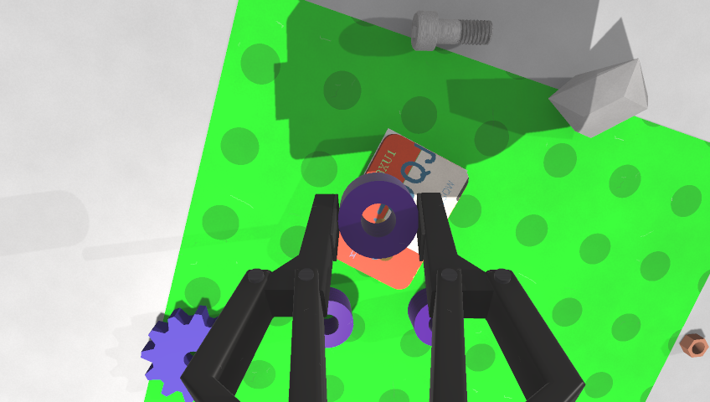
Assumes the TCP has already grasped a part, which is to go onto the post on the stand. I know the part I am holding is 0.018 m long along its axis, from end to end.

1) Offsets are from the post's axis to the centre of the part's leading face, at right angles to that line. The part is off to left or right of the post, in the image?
Left
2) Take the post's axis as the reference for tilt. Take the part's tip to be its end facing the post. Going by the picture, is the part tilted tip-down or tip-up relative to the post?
tip-up
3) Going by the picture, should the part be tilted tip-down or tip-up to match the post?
tip-down
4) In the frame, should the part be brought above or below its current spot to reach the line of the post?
Below
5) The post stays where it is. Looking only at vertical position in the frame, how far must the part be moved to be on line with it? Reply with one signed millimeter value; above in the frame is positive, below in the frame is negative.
-19 mm
